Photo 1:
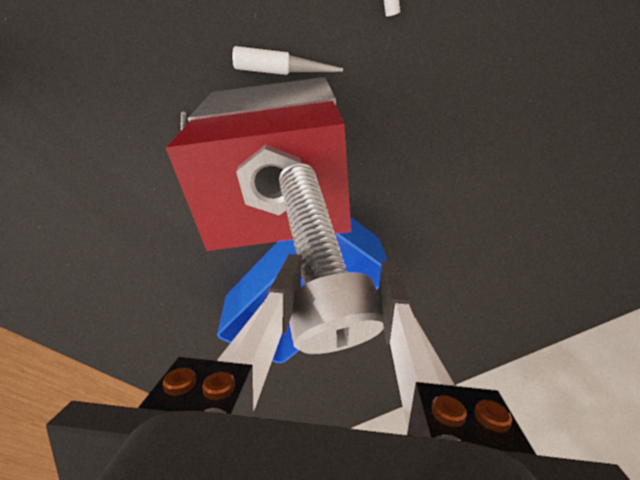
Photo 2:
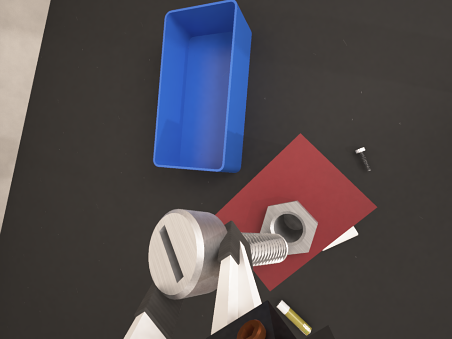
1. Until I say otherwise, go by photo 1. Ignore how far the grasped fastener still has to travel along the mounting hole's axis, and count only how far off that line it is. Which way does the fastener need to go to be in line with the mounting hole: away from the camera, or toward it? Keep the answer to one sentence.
It needs to go away from the camera.

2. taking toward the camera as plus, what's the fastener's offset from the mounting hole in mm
+7.6 mm

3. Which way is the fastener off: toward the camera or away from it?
Toward the camera, 7.6 mm.

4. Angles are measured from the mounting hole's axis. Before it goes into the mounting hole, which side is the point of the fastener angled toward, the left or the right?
It's angled toward the left.

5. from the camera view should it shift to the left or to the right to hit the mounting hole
to the left

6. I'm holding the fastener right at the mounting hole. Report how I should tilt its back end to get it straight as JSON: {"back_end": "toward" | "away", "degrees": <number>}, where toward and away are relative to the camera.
{"back_end": "toward", "degrees": 20}
